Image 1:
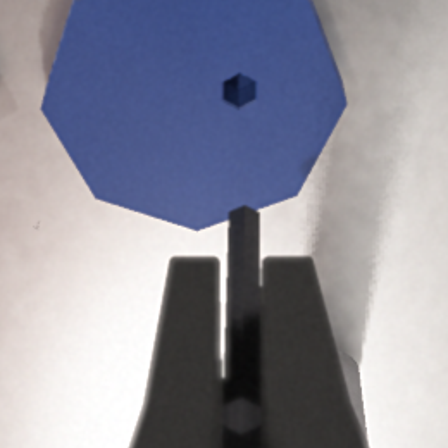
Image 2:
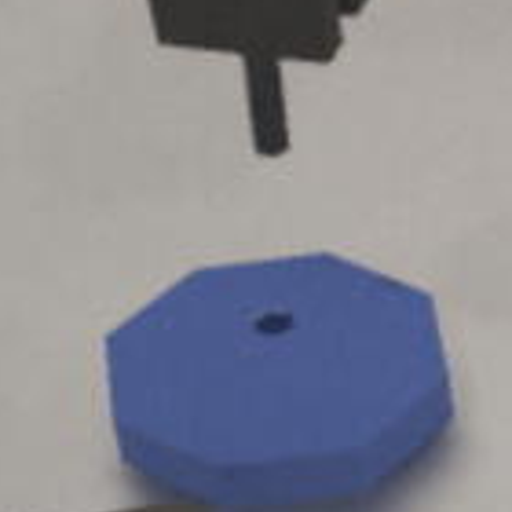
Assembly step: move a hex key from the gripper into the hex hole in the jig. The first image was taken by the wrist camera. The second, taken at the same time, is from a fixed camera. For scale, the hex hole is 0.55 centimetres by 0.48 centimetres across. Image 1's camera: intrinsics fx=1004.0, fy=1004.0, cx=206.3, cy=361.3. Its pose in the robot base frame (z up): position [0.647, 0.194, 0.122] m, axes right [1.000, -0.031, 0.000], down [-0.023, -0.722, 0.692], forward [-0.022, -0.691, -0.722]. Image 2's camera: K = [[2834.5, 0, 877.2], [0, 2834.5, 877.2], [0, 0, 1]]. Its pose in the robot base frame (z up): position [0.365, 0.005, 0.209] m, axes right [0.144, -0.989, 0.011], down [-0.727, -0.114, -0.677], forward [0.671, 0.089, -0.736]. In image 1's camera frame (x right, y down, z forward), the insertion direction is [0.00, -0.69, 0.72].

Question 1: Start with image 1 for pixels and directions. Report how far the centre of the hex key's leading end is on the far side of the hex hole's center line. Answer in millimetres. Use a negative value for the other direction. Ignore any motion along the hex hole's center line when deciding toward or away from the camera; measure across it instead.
4
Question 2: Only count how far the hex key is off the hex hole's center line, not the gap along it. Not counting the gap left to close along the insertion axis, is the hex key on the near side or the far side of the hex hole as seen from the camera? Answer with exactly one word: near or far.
far
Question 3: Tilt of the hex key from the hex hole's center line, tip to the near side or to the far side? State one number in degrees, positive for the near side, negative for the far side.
3
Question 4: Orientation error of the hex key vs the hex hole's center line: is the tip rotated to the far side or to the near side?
Near side
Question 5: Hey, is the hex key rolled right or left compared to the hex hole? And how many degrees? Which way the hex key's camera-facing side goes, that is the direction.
Right, 1 degree
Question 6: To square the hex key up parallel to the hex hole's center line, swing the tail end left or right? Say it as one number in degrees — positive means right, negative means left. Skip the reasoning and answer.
2
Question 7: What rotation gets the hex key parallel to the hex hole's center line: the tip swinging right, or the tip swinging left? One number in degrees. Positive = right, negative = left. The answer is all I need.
-2
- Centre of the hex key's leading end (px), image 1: (244,217)
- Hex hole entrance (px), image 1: (239,91)
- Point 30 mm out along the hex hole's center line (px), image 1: (245,212)
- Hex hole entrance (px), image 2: (273,321)
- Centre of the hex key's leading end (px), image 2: (271,148)
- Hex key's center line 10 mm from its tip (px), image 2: (262,77)
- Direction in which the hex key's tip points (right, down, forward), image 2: [-0.06, 0.64, 0.76]
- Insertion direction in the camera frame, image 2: [-0.01, 0.68, 0.74]
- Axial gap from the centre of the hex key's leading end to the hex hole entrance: 26 mm
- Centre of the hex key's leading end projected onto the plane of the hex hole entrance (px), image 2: (301,324)
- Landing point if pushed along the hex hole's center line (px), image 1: (239,114)
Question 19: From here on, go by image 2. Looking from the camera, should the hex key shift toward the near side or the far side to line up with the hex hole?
Far side
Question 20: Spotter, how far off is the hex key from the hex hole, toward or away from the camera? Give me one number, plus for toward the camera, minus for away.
+1 mm
